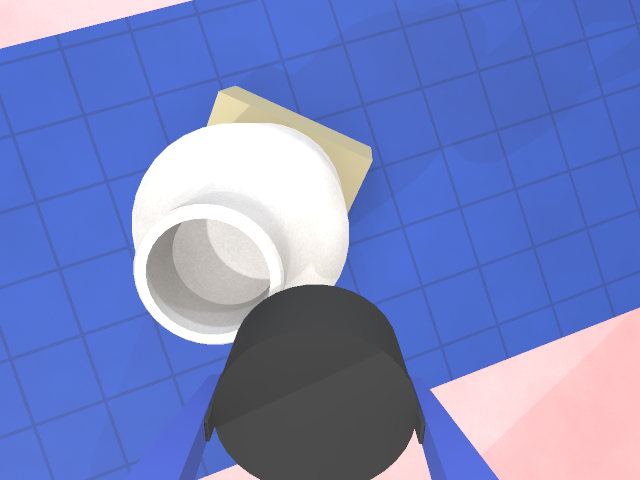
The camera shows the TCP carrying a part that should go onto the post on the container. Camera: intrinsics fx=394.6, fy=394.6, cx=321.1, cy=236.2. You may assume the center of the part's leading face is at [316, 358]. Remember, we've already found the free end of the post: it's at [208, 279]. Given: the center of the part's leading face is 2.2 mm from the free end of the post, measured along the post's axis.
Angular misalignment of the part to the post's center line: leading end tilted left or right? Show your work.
Leading end at [316, 358]
20 mm back along its center line: [315, 412]
If it were straight, that would be at [313, 409]
The difference has a component of 2.6 px right
At about 4.35 px/mm, that's 2.6 / 4.35 = 0.6 mm
Its rear end leans asin(0.6 / 20) = 2° that way, so its leading end points left
Answer: Left
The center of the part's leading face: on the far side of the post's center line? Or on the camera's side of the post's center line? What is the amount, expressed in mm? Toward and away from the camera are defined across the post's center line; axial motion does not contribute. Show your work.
Leading end at [316, 358], post at [208, 279]
Gap along the axis ≈ 2.2 mm
Pushed straight on, it lands at [316, 354]
Its miss has a component of 40.4 px away from the camera
Scale that way ≈ 3.29 px/mm
Offset = 40.4 / 3.29 = 12.3 mm
Answer: Far side, 12.3 mm
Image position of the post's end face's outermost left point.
[136, 257]
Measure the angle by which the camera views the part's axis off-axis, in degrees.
36°
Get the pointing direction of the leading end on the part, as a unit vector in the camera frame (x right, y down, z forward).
[0.00, -0.33, 0.95]
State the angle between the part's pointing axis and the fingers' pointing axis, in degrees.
0°
